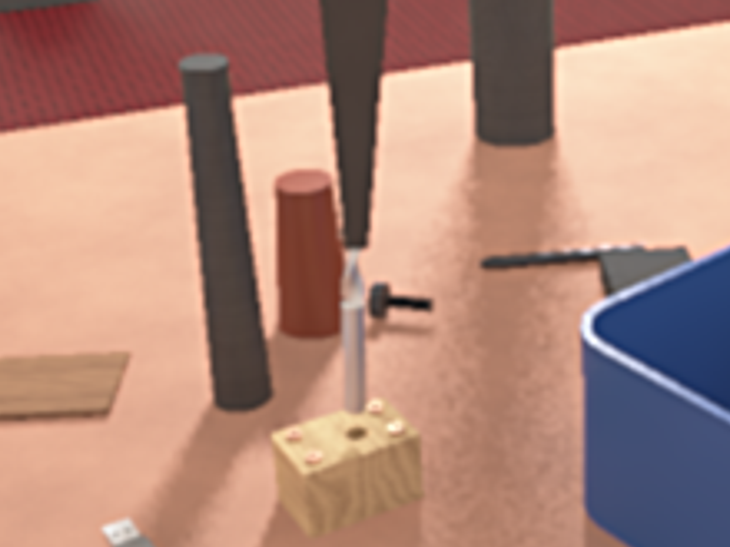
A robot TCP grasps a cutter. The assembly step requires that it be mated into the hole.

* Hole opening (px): (357, 433)
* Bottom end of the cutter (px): (355, 410)
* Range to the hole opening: 50.6 cm
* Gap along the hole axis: 8.2 mm
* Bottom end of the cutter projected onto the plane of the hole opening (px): (357, 433)
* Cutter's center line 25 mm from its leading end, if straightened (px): (349, 341)
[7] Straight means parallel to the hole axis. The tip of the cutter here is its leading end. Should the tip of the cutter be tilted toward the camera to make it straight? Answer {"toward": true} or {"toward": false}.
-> {"toward": false}
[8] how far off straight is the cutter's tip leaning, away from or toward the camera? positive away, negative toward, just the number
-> -4.4°
